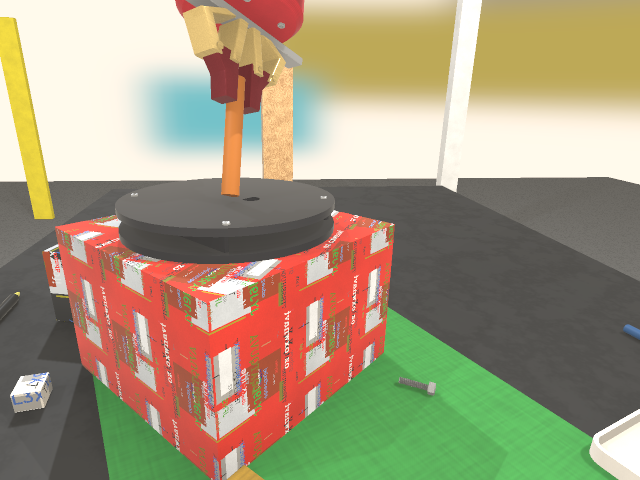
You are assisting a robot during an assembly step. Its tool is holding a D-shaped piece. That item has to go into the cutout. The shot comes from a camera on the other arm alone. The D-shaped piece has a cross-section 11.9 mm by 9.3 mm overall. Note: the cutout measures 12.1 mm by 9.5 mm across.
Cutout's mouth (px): (251, 198)
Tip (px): (230, 195)
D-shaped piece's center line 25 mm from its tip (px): (232, 158)
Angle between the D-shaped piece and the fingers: 0 degrees
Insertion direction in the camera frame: [-0.02, 0.94, 0.34]
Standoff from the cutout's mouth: 4.9 mm
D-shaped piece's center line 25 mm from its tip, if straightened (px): (228, 157)
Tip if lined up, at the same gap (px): (251, 191)
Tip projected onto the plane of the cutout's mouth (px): (230, 202)

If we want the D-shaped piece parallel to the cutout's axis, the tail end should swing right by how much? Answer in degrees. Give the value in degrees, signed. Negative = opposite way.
-5

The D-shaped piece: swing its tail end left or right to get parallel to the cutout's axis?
Left

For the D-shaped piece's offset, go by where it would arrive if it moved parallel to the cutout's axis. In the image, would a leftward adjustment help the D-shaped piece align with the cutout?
No

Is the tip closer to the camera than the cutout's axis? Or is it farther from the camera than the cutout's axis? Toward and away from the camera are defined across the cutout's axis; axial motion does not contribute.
Closer

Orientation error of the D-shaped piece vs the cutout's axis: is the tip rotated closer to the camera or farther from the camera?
Closer

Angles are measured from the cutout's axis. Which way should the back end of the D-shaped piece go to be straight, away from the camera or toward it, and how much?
Toward the camera, 21 degrees.
